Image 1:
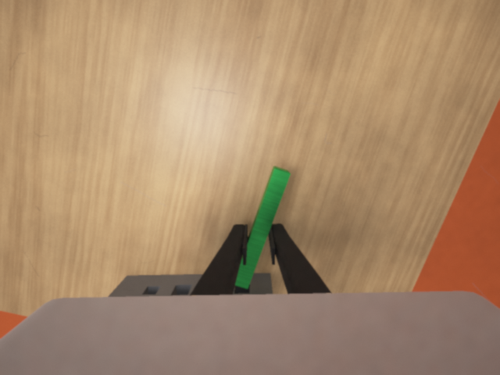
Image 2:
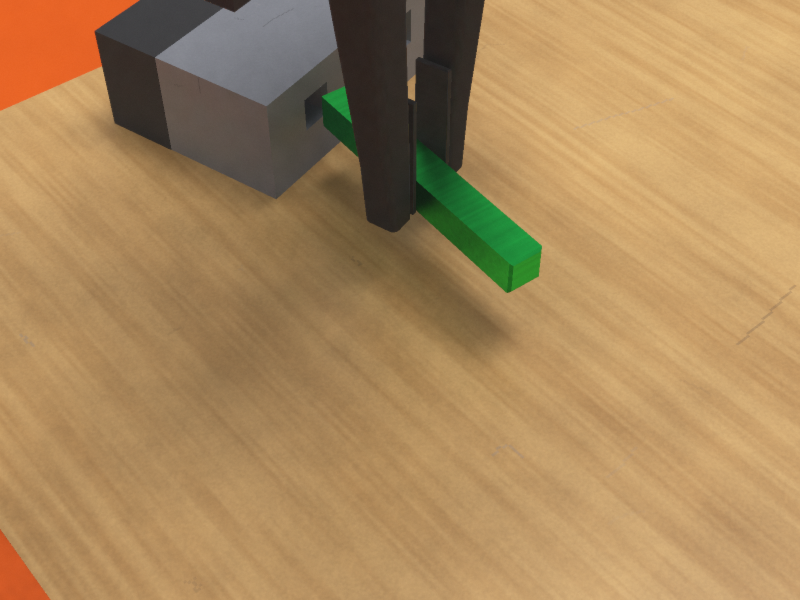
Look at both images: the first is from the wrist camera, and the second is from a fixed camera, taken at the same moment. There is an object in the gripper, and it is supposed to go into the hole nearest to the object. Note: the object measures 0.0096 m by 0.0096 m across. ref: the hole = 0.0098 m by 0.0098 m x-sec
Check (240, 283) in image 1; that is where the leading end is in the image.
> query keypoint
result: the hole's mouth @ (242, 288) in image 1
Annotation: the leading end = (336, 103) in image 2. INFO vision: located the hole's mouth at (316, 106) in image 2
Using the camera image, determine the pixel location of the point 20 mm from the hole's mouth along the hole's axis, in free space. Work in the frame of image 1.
(241, 260)
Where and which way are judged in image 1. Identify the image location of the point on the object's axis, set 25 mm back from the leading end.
(253, 248)
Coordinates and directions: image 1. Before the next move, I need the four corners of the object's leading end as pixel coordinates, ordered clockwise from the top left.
(234, 277), (246, 281), (246, 288), (233, 285)
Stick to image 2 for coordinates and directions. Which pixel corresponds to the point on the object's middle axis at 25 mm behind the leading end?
(391, 152)
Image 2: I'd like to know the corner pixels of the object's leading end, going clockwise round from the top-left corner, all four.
(322, 96), (348, 84), (349, 110), (324, 121)
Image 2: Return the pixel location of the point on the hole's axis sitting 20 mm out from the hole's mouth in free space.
(378, 132)
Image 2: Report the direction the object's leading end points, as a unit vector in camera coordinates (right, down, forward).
[-0.59, -0.58, 0.56]
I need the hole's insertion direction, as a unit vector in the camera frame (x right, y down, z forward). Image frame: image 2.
[-0.83, -0.40, 0.39]
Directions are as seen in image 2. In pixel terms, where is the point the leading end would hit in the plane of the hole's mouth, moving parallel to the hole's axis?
(317, 95)
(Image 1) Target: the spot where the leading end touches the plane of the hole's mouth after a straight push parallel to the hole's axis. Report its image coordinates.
(240, 291)
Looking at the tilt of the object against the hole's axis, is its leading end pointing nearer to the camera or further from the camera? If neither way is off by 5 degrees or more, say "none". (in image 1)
none
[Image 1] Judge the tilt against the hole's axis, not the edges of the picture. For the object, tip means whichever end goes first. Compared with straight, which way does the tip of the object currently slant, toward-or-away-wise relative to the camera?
Away from the camera
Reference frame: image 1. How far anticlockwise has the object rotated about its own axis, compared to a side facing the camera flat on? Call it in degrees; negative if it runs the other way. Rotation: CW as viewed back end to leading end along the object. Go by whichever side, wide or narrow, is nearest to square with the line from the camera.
8
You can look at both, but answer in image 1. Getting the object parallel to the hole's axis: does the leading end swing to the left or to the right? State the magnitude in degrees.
right, 20 degrees
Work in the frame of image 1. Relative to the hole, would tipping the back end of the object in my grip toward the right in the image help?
No
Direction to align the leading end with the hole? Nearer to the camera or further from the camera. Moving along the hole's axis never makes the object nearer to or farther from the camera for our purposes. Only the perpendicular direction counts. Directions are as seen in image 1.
further
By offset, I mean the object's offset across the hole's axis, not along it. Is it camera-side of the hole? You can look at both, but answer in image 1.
Yes.
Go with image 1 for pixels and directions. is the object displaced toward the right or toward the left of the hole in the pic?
toward the left
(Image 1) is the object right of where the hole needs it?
no
